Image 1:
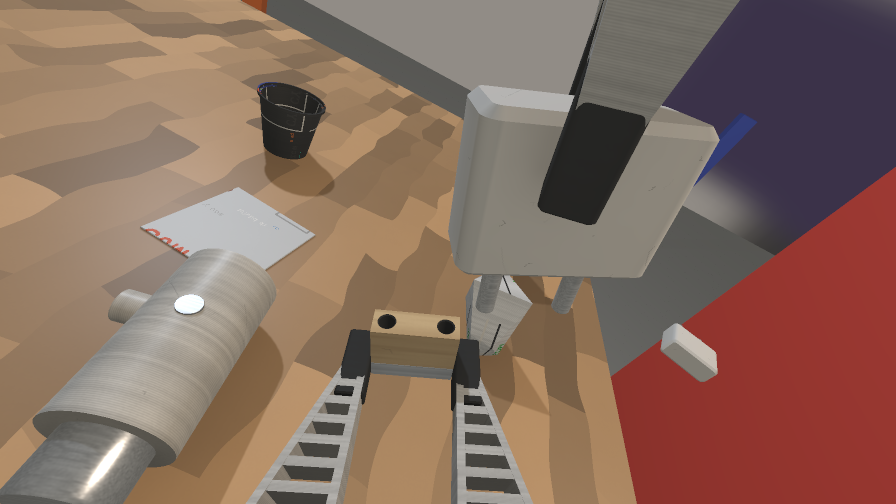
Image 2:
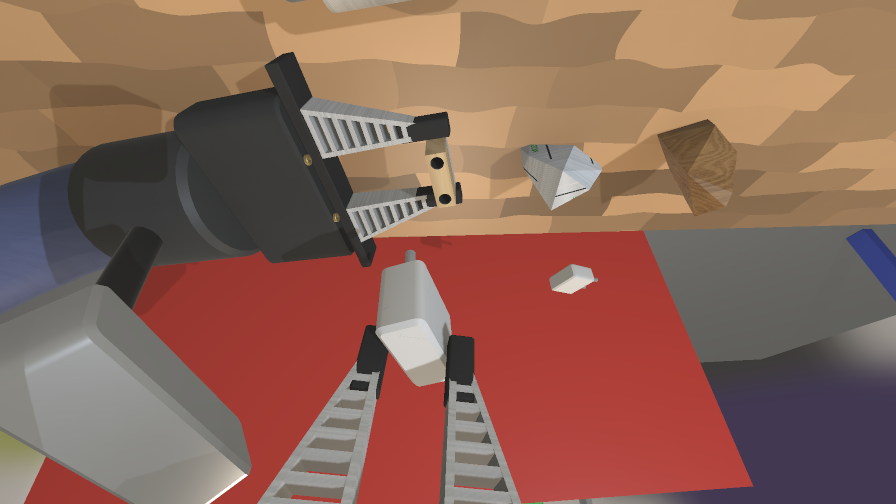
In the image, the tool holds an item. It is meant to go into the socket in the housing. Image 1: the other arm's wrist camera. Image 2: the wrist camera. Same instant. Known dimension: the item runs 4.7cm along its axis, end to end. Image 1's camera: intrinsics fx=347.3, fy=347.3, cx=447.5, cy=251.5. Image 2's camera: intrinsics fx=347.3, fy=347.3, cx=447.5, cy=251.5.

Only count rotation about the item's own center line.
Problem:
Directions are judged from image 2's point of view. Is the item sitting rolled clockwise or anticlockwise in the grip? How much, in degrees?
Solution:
24° anticlockwise
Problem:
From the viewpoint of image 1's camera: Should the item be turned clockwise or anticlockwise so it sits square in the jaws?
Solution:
clockwise
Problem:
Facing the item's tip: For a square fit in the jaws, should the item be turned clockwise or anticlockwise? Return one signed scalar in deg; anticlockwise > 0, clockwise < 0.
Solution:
+24
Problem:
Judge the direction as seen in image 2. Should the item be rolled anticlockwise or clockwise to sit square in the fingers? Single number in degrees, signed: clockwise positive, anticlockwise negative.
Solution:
+24
